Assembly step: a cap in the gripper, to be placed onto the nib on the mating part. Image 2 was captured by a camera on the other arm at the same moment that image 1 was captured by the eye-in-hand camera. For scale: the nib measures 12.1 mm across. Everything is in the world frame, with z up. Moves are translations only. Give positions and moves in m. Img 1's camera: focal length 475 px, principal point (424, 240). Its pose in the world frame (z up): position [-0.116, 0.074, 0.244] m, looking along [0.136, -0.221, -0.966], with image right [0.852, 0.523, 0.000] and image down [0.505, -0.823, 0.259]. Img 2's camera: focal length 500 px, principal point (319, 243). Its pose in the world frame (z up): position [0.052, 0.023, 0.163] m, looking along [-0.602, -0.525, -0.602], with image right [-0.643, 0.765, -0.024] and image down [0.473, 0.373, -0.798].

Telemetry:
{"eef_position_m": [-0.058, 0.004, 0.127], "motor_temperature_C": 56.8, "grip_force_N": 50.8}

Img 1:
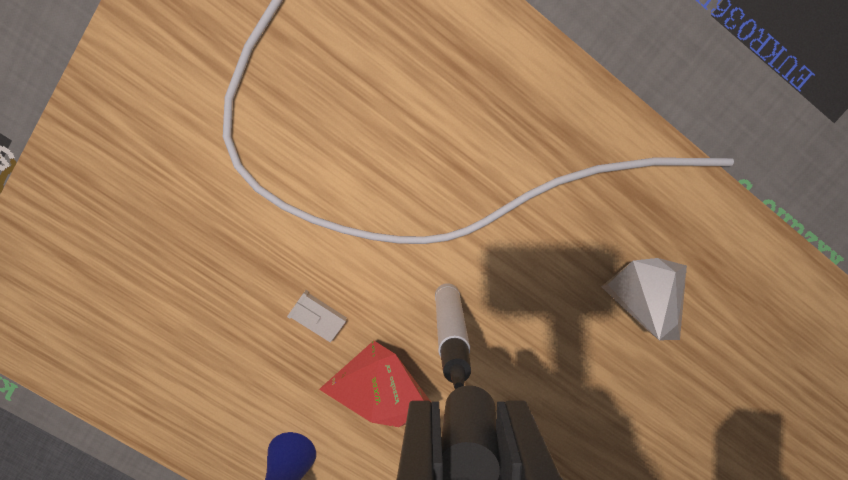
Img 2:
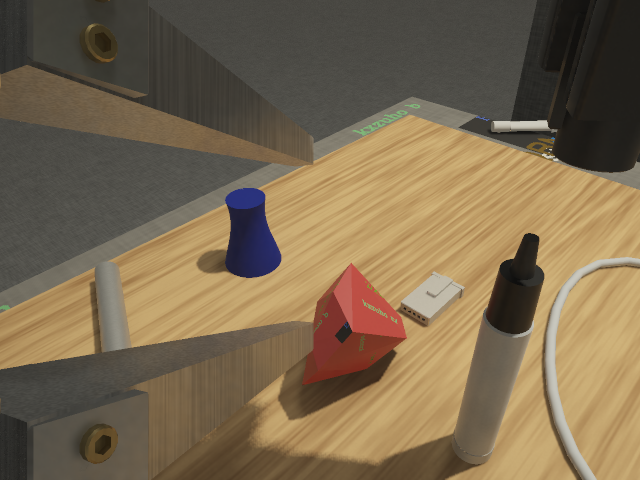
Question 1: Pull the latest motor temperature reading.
56.8 C

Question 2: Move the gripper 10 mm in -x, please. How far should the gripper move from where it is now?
[-0.010, 0.000, 0.000]
